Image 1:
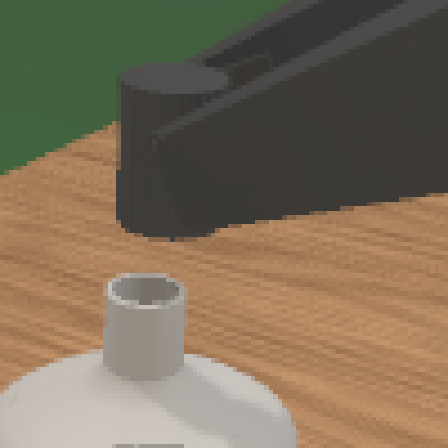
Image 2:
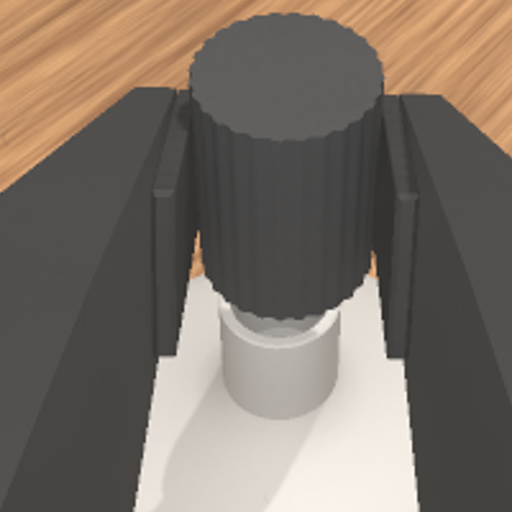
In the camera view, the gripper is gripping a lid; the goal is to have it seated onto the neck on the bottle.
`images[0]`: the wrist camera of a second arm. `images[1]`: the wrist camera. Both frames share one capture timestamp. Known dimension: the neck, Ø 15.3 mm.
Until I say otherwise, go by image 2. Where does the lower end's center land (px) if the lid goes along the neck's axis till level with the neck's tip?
(287, 324)
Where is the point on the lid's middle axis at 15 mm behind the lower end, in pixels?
(287, 159)
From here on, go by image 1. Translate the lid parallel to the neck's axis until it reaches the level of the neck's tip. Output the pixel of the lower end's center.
(168, 286)
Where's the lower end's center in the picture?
(170, 219)
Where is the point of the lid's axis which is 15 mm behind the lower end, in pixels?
(172, 142)
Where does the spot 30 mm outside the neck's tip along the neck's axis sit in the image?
(149, 137)
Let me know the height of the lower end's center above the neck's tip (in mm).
14
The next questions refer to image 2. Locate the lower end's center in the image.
(287, 251)
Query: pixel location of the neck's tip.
(280, 296)
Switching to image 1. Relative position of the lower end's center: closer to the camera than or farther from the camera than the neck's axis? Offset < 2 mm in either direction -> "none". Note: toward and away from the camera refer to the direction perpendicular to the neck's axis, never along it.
none
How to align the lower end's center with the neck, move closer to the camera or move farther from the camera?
Closer
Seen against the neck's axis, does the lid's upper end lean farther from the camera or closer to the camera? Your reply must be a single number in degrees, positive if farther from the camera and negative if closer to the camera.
0
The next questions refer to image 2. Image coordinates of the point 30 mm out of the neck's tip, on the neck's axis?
(278, 121)
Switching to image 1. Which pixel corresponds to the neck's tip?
(145, 289)
